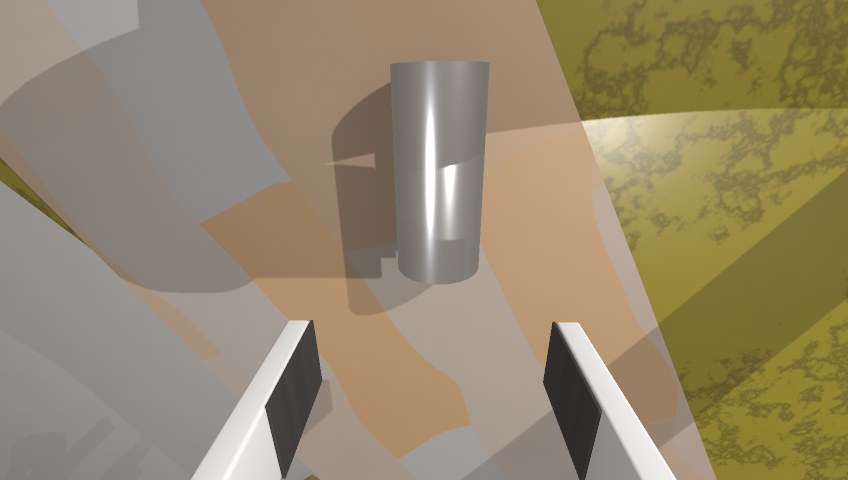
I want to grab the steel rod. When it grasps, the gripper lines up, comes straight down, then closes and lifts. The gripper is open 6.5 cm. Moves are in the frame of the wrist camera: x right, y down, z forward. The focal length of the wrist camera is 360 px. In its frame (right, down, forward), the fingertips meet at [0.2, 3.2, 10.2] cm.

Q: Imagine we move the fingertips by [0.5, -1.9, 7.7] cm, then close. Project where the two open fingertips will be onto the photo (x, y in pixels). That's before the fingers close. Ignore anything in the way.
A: [373, 266] and [504, 266]

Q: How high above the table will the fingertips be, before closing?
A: 1.0 cm

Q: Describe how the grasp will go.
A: It swings in the fingers, since they grip too far from its center of mass.
